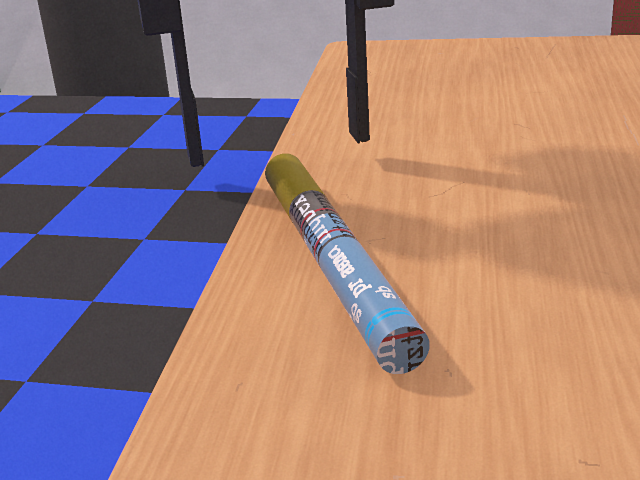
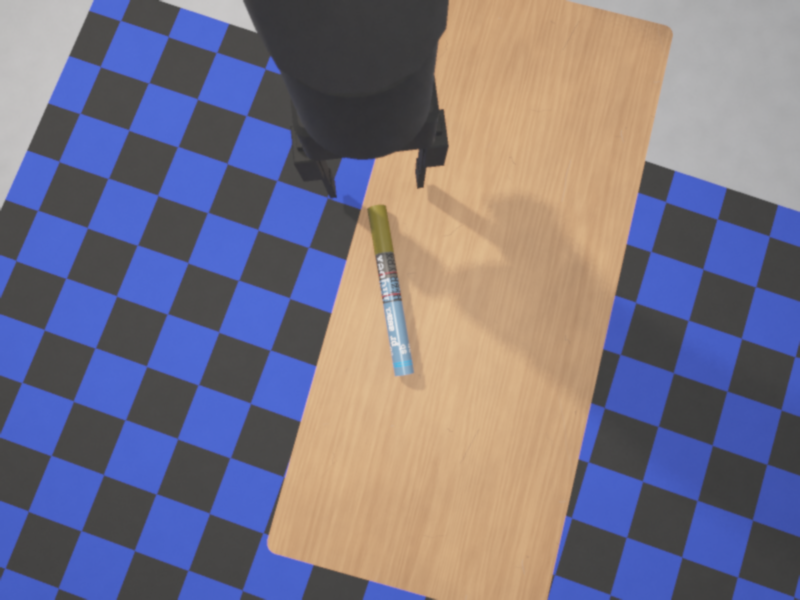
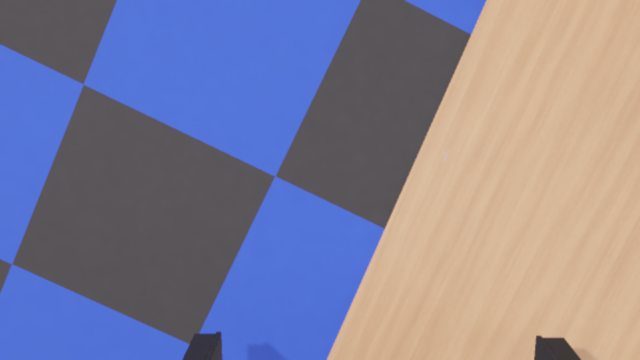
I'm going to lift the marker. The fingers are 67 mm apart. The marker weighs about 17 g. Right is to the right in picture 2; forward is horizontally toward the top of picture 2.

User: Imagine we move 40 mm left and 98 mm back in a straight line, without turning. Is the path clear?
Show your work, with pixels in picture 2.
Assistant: Path of the gripper's tip: (376, 185) to (326, 301)
Height above the table: 11 mm to 11 mm
After 54 mm, a finger hits the marker at (392, 247).
Answer: No.
